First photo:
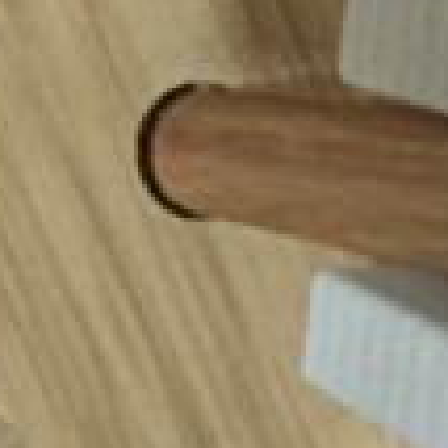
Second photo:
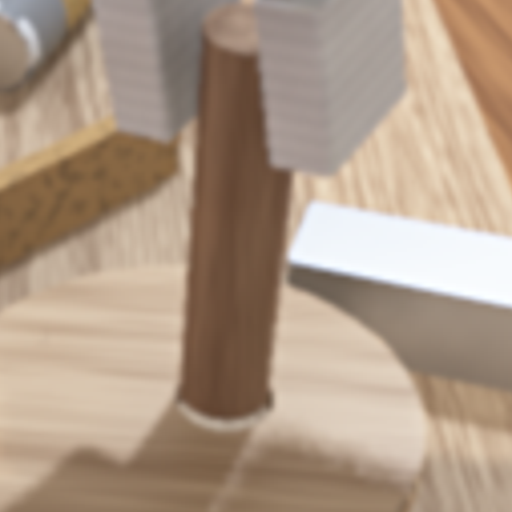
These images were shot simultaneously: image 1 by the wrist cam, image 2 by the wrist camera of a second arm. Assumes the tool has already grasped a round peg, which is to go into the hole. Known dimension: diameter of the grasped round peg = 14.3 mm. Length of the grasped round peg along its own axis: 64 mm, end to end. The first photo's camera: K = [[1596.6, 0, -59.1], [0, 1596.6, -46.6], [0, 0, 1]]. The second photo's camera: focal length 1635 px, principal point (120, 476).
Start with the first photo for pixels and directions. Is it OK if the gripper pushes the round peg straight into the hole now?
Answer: Yes. It's lined up and straight, so slide it straight in.
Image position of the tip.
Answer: (210, 151)
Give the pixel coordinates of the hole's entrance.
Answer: (200, 150)
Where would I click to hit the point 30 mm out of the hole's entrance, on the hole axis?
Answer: (323, 169)
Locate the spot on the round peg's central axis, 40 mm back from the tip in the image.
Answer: (389, 179)
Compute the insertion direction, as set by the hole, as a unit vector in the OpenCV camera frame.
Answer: [-0.24, 0.06, 0.97]
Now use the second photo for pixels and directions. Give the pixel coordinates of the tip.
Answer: (223, 391)
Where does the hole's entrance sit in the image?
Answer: (224, 396)
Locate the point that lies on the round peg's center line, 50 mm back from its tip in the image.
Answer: (248, 118)
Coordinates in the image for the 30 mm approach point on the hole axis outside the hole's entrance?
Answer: (239, 243)
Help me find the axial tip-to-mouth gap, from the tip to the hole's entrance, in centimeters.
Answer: 0.16 cm
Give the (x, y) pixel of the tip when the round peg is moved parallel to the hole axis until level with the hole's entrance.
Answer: (222, 398)
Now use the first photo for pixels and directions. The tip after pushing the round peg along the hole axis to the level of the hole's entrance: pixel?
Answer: (205, 151)
